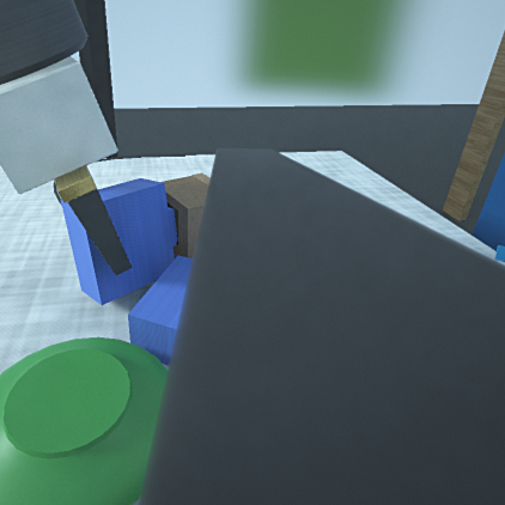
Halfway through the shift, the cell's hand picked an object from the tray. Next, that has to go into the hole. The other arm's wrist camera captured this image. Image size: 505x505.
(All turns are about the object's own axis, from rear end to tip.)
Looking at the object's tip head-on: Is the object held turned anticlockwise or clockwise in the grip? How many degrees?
Clockwise, 10°
